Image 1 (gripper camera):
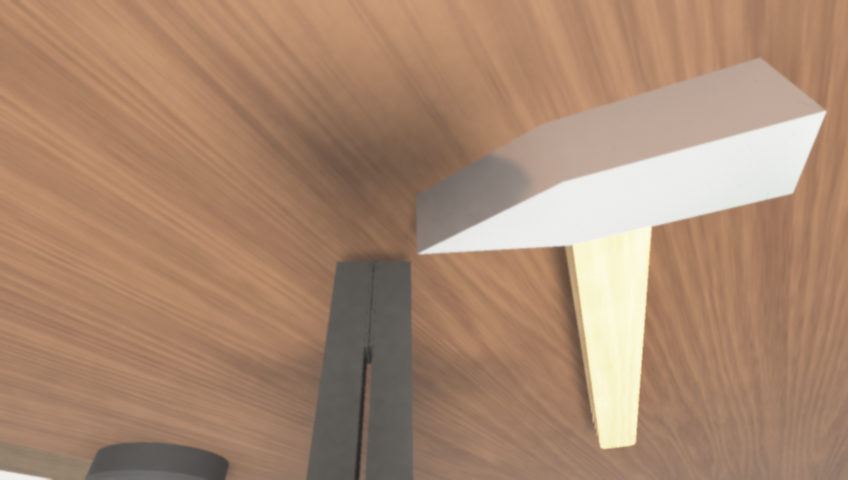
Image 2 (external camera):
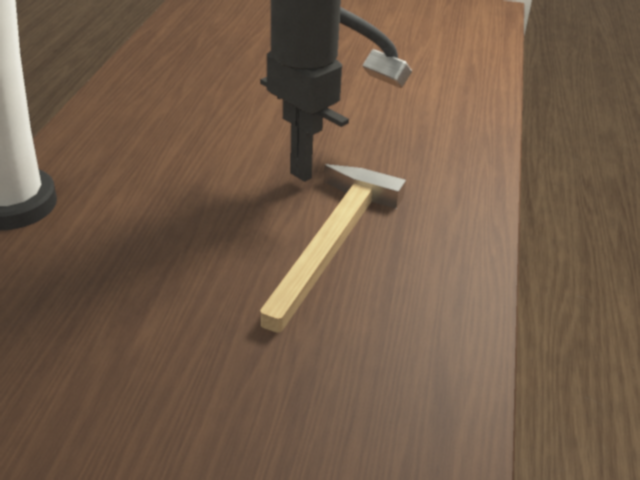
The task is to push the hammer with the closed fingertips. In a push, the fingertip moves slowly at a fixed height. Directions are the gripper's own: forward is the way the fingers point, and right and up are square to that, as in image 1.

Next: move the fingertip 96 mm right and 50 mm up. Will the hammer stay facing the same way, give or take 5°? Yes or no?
No

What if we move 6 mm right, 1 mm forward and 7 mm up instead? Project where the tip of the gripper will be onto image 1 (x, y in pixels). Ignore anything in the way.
[394, 256]

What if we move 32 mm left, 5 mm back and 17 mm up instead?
[254, 250]
